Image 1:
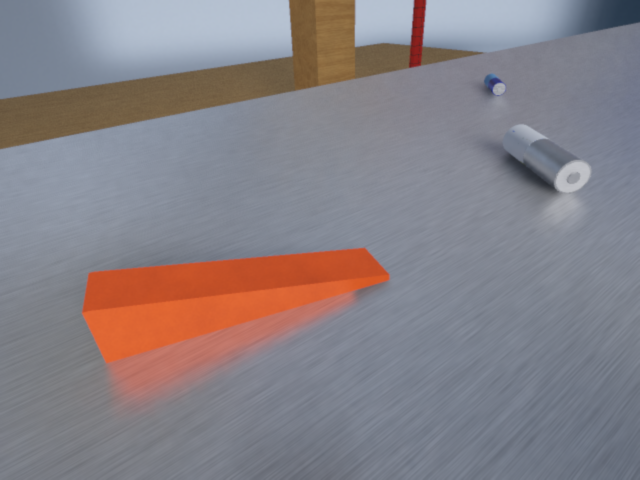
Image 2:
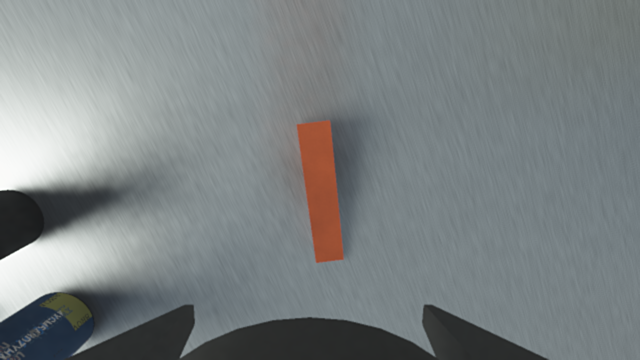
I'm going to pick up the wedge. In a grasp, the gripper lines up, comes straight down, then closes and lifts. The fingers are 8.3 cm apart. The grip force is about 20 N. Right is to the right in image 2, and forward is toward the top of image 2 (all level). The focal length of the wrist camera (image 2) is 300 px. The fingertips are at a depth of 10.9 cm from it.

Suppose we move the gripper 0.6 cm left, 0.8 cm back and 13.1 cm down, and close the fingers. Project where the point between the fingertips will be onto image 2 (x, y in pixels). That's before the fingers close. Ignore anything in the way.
[303, 221]

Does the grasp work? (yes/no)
yes
